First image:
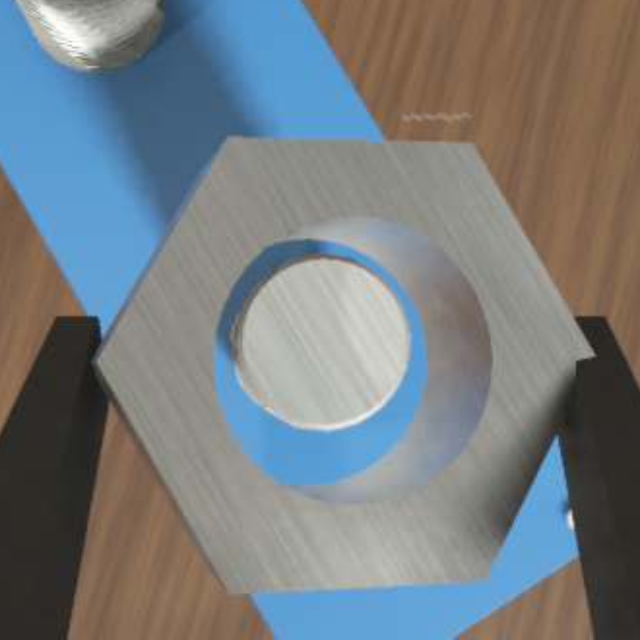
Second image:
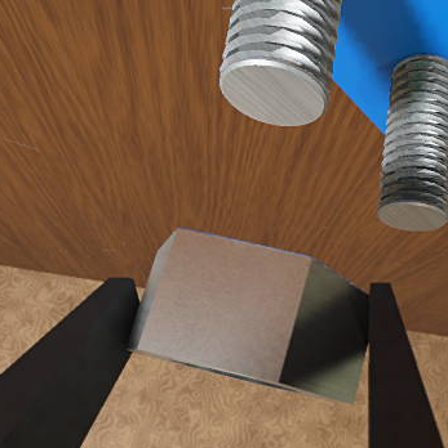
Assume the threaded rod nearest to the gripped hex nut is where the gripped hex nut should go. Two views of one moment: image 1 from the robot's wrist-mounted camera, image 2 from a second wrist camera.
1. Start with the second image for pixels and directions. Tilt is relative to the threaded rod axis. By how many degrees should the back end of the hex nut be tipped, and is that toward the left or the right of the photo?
7°, toward the right.
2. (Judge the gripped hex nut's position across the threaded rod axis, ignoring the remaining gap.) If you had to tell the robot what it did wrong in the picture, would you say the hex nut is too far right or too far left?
I'd say it's too far right.
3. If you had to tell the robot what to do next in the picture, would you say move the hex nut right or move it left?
I'd say move it left.
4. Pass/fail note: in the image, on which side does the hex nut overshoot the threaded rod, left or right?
Right
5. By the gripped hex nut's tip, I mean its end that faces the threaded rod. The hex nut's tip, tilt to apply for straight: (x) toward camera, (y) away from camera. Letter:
y
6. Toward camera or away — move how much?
3.8 mm away from the camera.
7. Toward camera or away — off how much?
3.8 mm toward the camera.
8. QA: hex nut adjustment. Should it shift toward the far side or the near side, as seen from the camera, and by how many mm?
Far side, 3.8 mm
